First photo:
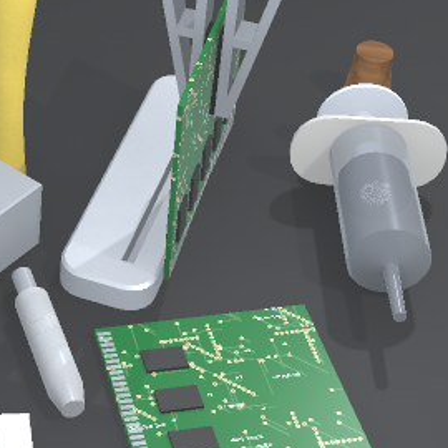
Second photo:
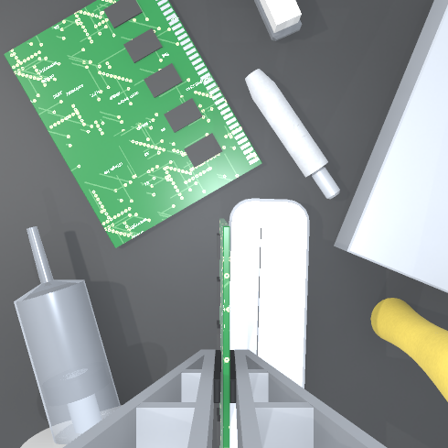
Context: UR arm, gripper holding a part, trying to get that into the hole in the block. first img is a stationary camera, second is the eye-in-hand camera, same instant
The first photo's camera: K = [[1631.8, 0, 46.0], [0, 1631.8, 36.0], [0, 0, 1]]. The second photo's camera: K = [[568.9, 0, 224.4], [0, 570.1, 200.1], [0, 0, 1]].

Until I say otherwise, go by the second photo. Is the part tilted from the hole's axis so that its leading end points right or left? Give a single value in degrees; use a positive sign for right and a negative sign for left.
-1
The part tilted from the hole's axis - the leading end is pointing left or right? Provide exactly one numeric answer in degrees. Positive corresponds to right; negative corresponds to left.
-1
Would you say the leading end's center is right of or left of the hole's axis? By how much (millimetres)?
Left, 10 mm
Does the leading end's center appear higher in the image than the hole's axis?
Yes
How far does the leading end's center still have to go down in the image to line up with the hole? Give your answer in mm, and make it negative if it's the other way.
4
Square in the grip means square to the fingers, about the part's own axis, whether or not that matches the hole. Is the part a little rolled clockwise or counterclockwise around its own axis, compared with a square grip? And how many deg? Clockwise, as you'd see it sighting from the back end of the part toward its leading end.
0°
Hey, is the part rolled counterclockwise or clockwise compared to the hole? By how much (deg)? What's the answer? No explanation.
Counterclockwise, 2°
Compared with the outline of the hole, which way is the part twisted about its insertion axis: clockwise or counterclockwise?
It's twisted counterclockwise.
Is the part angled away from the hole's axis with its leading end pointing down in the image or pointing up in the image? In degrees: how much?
0°
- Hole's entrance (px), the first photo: [169, 175]
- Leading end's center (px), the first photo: [200, 192]
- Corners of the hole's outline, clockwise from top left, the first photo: [199, 98], [211, 101], [134, 263], [121, 260]
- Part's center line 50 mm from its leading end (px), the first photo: [213, 52]
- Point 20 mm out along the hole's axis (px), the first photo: [175, 122]
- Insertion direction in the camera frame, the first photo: [-0.04, 0.82, 0.57]
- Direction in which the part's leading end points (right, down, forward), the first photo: [-0.02, 0.82, 0.57]
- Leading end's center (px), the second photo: [221, 334]
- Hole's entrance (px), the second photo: [252, 346]
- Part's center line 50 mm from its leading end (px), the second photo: [225, 380]
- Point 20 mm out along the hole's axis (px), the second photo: [255, 363]
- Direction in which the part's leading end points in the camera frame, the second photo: [-0.02, 0.00, 1.00]
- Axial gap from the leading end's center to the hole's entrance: 0 mm
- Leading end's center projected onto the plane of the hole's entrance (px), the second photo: [221, 334]
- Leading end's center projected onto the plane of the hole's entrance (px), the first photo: [200, 192]
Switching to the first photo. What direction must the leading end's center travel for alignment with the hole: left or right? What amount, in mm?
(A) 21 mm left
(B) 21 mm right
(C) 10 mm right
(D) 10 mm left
D
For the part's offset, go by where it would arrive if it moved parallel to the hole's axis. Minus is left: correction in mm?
-10 mm
